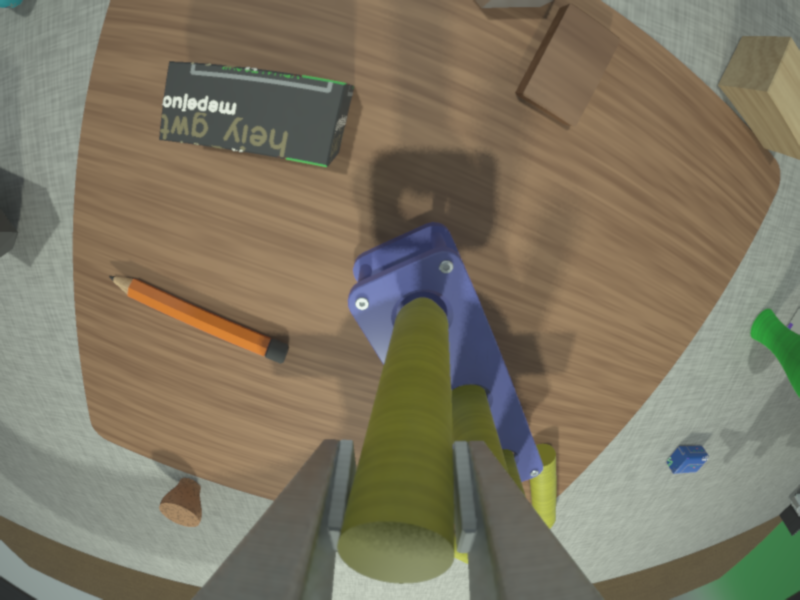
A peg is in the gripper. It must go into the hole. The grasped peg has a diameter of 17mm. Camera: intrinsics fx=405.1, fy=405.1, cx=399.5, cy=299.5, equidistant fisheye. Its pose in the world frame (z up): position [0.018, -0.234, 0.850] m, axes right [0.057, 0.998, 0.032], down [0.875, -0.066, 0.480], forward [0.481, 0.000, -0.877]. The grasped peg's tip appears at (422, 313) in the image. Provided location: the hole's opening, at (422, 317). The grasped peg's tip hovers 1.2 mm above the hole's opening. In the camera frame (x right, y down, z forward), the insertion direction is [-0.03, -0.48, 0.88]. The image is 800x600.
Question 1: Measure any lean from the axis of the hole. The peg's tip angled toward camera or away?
away
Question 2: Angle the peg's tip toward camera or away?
toward
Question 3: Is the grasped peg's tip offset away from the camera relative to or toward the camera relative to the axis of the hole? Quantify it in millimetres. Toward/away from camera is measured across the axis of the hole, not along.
Toward, 2.2 mm
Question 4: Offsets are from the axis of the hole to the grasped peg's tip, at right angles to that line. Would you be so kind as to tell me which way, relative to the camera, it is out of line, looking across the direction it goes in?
Toward the camera
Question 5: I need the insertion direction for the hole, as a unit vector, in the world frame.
[0.00, 0.00, -1.00]
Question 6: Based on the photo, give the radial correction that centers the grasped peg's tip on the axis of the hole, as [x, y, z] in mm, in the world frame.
[2.3, -0.1, 0.0]
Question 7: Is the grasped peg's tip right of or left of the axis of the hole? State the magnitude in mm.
Right, 0.3 mm
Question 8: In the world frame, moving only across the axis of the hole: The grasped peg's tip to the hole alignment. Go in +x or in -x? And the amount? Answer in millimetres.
+x, 2.3 mm
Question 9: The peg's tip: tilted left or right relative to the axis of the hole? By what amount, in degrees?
Right, 6°
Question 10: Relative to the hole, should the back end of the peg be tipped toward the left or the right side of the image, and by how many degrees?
Toward the right side, 6 degrees
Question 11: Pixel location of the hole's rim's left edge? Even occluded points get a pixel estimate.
(396, 321)
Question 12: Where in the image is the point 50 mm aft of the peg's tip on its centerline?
(414, 395)
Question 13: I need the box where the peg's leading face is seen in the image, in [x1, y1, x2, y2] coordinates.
[406, 297, 439, 328]
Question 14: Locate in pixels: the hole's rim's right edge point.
(448, 313)
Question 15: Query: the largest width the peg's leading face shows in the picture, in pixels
34 px
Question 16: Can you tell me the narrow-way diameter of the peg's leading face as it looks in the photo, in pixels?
31 px
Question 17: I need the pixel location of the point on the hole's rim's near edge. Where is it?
(418, 294)
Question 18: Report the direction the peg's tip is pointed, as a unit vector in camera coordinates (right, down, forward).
[0.09, -0.34, 0.93]
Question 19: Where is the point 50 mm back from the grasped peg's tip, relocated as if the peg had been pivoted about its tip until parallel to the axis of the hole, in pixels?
(439, 419)
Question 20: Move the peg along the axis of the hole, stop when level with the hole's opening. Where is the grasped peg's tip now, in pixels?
(422, 311)
